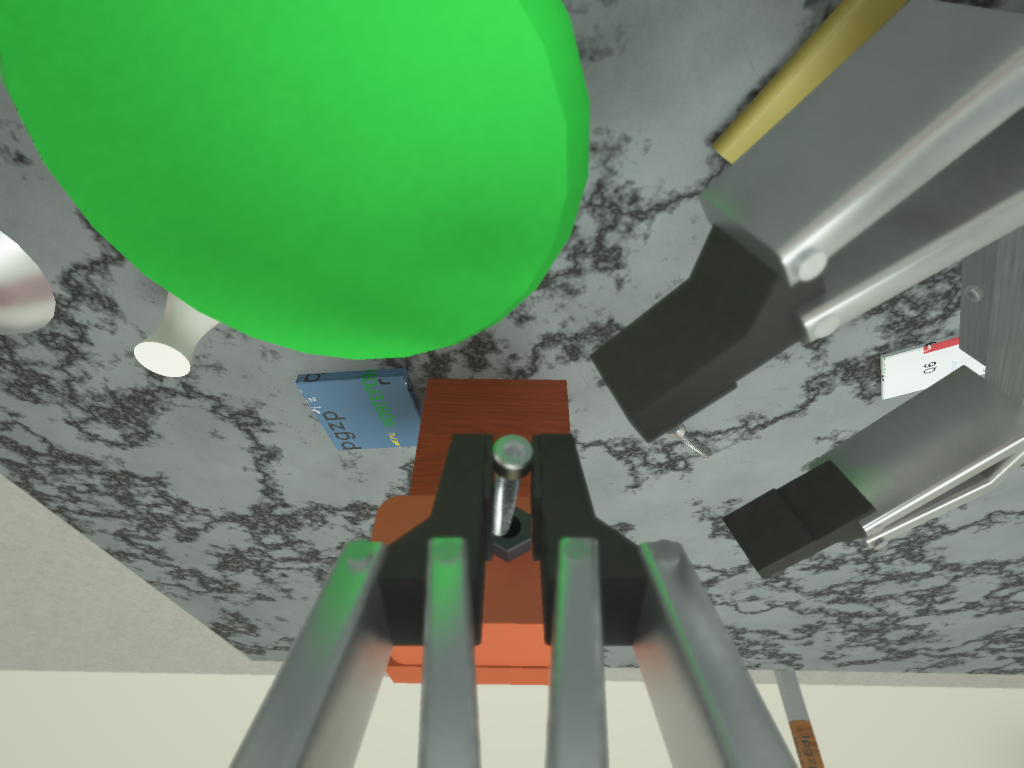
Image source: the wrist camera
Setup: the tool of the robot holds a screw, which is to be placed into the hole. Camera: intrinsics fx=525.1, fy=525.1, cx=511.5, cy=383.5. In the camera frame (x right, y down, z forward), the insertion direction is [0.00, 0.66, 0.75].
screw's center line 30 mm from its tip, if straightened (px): (496, 464)
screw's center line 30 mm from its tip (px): (511, 462)
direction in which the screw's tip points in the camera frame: [-0.11, 0.67, 0.73]
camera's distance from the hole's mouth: 15.5 cm
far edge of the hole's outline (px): (507, 514)
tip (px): (498, 525)
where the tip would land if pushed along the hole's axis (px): (499, 539)
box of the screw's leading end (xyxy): [487, 516, 509, 535]
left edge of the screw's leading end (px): (487, 525)

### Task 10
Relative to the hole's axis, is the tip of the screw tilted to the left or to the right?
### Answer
left

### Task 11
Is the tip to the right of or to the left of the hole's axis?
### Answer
left

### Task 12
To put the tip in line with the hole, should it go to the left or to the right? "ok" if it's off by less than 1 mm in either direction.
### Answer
right
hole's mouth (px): (508, 526)

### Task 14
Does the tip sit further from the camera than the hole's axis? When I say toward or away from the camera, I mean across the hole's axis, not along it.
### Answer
no

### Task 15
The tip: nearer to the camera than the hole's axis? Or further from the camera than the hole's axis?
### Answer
nearer
